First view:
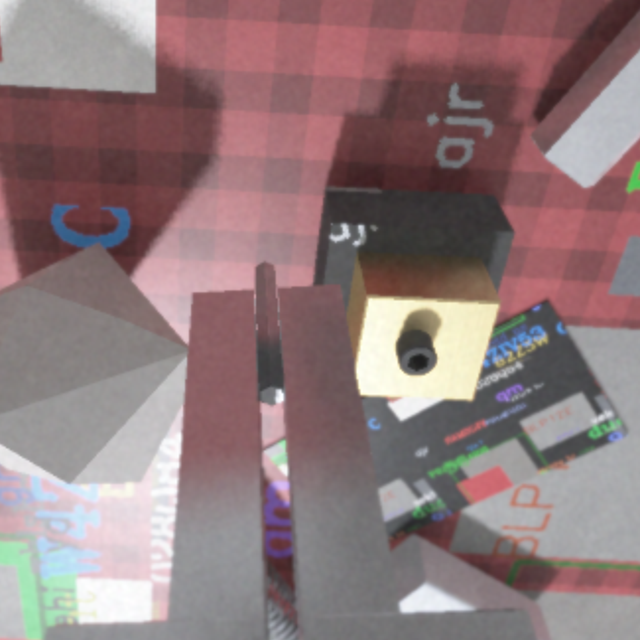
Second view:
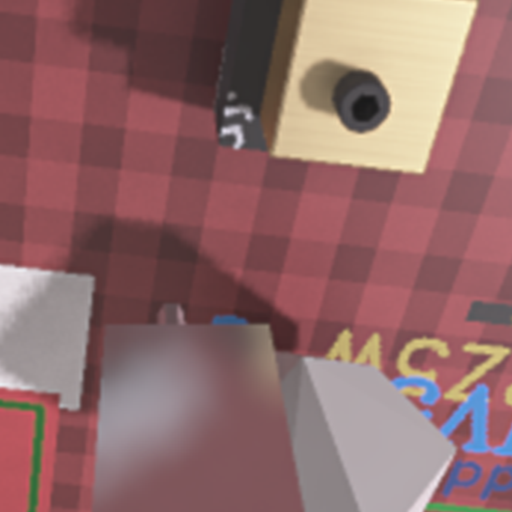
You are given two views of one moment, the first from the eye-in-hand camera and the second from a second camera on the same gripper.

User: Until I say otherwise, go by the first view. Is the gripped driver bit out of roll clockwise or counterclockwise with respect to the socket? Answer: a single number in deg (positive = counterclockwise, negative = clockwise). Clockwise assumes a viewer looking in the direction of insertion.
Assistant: 7.0
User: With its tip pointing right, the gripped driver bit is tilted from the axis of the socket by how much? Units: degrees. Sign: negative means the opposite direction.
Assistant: 0.0
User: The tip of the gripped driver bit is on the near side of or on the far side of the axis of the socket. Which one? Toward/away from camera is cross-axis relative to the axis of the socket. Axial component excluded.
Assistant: near side
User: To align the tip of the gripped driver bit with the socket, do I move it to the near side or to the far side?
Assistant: far side
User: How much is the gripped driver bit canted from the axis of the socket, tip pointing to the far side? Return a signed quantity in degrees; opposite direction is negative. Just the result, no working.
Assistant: 0.0
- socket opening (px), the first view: (418, 362)
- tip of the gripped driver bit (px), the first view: (264, 270)
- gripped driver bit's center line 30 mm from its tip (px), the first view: (270, 374)
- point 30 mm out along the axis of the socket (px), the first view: (448, 465)
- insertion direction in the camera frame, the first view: [0.02, -0.60, 0.80]
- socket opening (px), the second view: (365, 108)
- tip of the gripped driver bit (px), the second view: (170, 312)
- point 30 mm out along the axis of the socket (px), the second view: (410, 192)
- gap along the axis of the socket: 0.8 cm
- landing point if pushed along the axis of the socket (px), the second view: (169, 286)
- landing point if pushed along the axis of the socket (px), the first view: (263, 247)
